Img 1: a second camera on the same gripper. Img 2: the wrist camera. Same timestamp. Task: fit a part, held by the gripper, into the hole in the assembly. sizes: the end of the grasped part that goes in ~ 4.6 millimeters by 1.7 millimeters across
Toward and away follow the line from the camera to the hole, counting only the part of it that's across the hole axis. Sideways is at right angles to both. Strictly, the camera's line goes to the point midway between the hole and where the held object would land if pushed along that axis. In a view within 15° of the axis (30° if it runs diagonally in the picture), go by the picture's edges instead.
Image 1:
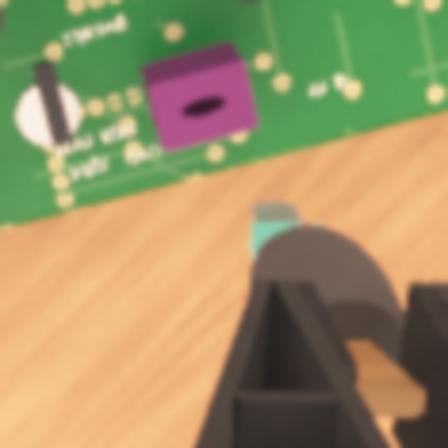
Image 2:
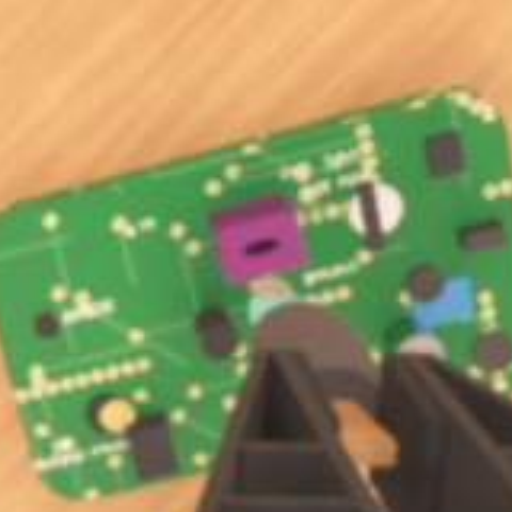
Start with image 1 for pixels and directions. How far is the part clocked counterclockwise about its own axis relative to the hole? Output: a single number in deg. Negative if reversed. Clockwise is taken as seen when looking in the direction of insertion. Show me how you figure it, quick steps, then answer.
Across its leading end, its midline runs from x=250, y=208 to x=295, y=209
Matched to the hole, that would run from x=250, y=214 to x=295, y=202
So it's rolled about 17° clockwise
Answer: -17

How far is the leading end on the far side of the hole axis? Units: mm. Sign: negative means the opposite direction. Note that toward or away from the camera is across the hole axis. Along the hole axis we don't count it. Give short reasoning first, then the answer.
Image 1: leading end at x=273, y=208, hole at x=204, y=107
Image 2: leading end at x=268, y=284, hole at x=261, y=247
Let g be the gap along the axis, d the offset away from image 1's camera, and s the offset to the right in image 1
s ≈ 1.6 mm
In image 1 it looks 12.0 mm out along the axis: 0.28 g + 0.96 d - 0.01 s = 12.0
In image 2 it looks 4.1 mm out along the axis: 0.32 g - 0.95 d - 0.04 s = 4.1
Solving: g = 26.9 mm, d = 4.7 mm
Answer: 4.7

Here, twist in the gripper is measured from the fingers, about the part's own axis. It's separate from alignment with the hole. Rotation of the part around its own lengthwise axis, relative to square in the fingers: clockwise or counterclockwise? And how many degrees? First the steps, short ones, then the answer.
Across its leading end, its midline runs from x=250, y=208 to x=295, y=209
Square in the fingers, that would run from x=250, y=208 to x=295, y=209
So it's rolled about 0°
Answer: 0 degrees

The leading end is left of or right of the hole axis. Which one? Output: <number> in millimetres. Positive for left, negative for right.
-1.6

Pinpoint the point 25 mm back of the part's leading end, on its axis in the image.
x=316, y=291

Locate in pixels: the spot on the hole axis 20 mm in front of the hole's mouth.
x=228, y=157

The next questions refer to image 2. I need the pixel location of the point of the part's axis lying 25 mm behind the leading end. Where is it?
x=306, y=357

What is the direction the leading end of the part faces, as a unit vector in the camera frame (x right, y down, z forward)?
[0.02, -0.39, 0.92]

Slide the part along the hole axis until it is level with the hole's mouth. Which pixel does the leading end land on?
x=236, y=224

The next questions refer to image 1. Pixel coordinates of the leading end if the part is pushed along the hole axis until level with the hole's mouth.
x=234, y=135
